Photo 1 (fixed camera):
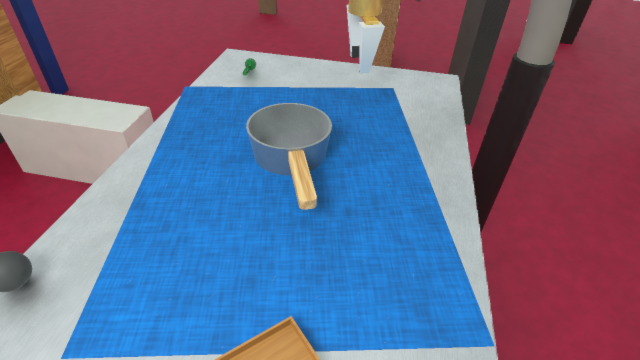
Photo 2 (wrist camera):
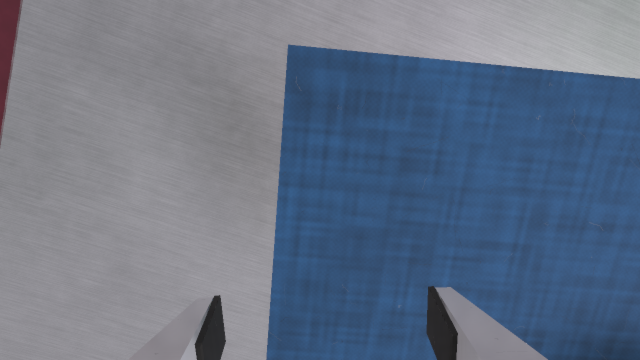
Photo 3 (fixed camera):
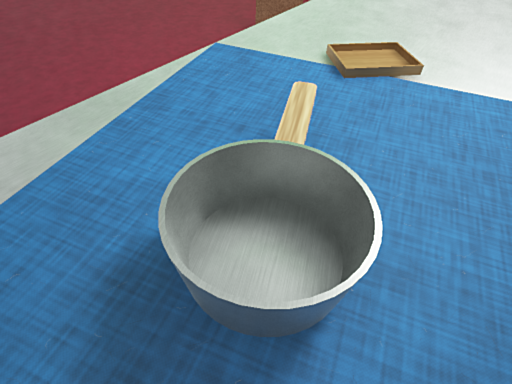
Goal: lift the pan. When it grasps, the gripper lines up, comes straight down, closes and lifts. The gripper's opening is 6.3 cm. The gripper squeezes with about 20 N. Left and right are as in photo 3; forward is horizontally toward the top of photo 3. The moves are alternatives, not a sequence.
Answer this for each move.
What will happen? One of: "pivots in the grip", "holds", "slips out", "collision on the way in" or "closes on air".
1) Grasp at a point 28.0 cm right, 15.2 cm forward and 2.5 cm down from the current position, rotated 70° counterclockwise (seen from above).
collision on the way in
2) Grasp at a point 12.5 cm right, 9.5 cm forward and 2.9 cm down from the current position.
collision on the way in
